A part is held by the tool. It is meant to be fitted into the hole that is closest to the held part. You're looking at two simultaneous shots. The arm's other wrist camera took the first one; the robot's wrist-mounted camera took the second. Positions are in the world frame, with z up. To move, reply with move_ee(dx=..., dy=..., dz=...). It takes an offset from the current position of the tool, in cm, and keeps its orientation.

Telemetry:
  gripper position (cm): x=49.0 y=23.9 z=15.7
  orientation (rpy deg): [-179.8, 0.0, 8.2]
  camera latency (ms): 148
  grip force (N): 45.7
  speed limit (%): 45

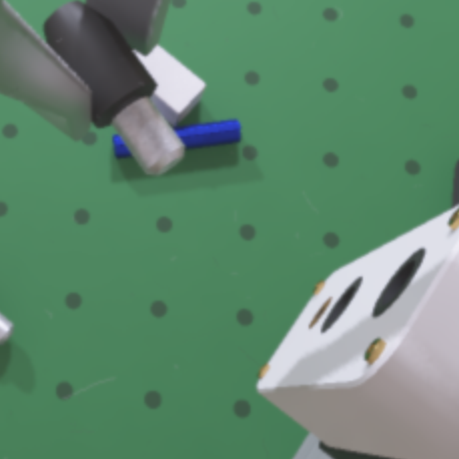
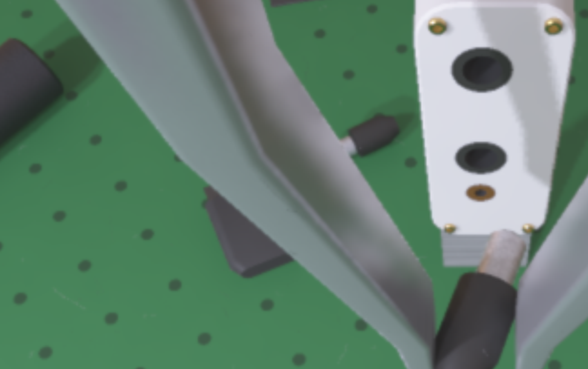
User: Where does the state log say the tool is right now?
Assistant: x=49.0 y=23.9 z=15.7
